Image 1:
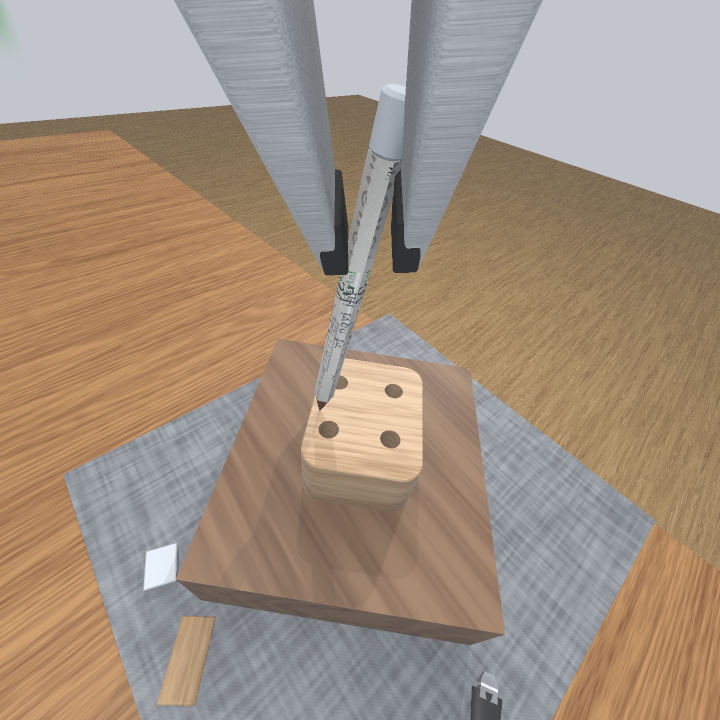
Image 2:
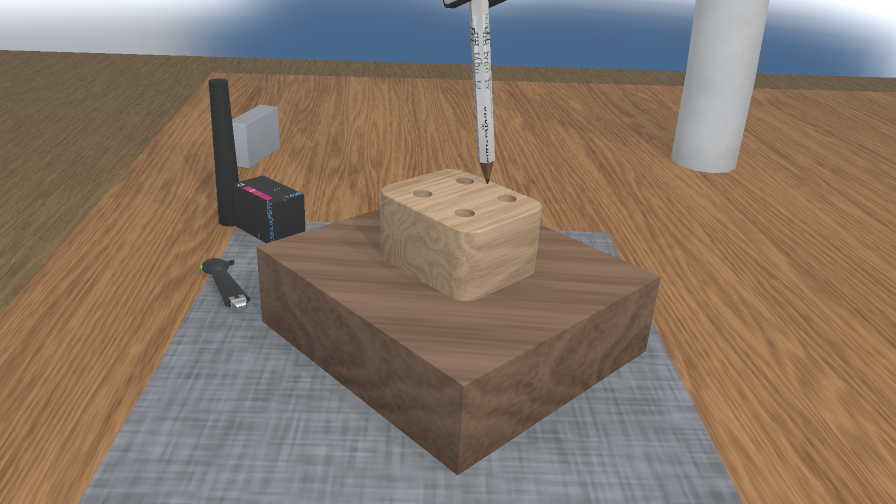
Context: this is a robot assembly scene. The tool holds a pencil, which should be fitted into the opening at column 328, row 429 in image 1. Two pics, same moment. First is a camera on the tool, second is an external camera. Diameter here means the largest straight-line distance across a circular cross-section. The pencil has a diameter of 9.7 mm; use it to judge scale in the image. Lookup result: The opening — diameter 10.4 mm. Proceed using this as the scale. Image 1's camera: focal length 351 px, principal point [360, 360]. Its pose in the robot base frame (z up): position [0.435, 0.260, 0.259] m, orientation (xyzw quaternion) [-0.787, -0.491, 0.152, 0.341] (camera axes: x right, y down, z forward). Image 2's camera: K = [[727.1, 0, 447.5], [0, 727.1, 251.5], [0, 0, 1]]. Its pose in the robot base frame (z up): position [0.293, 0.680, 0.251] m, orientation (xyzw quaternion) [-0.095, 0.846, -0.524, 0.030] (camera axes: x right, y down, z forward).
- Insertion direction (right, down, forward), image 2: [-0.05, 0.89, 0.45]
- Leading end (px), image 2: [487, 183]
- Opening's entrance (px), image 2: [464, 180]

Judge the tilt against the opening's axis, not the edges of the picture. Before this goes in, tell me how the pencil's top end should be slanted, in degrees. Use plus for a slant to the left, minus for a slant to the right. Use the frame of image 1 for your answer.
+7°

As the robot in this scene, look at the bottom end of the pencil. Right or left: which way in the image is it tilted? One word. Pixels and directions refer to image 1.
left
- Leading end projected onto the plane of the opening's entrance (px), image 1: [319, 409]
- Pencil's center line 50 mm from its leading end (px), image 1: [336, 347]

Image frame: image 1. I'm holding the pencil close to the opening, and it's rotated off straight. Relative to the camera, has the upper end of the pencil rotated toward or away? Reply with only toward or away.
toward

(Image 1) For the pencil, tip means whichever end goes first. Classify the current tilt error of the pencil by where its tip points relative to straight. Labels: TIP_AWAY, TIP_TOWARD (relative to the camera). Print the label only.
TIP_AWAY
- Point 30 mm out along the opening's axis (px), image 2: [468, 128]
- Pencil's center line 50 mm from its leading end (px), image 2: [483, 95]
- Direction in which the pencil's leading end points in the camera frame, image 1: [-0.22, 0.63, 0.74]
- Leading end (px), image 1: [319, 409]
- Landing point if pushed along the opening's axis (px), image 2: [487, 184]
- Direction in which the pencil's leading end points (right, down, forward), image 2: [0.07, 0.86, 0.51]

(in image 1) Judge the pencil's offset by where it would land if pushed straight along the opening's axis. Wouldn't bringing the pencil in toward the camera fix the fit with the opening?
Yes

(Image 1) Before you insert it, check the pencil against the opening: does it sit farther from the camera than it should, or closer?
Farther
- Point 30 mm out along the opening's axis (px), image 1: [330, 392]

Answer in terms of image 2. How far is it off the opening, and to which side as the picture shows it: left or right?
12.6 mm to the right

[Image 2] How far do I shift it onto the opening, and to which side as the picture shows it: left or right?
12.6 mm to the left
